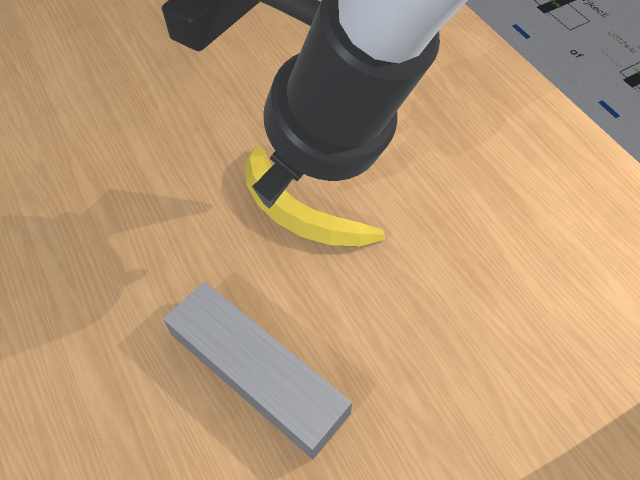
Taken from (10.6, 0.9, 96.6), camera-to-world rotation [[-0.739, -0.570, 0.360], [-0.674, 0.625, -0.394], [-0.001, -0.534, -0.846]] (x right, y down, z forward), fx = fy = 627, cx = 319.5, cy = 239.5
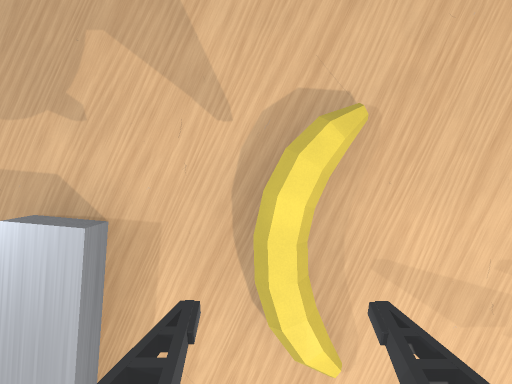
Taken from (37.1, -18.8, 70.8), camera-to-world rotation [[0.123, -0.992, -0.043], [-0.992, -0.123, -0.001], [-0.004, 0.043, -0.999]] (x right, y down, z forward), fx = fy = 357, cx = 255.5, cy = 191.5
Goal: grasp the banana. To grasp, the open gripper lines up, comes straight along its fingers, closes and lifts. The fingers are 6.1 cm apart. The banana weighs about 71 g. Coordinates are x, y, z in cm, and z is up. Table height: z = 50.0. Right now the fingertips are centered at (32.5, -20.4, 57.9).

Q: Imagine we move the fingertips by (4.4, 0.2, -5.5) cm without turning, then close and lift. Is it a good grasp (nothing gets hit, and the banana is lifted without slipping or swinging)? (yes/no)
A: no

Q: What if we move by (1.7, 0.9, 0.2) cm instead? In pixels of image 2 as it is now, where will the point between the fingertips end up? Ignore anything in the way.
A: (266, 260)

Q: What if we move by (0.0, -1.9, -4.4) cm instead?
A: (316, 278)
